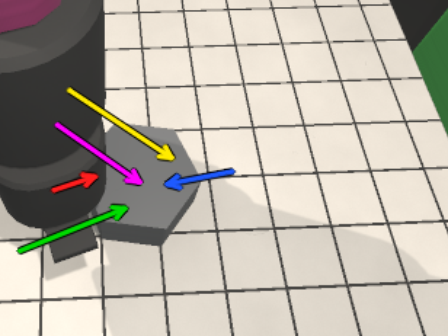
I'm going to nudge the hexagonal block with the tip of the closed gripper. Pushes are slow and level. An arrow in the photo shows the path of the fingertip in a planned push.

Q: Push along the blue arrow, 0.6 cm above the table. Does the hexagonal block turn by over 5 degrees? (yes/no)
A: no
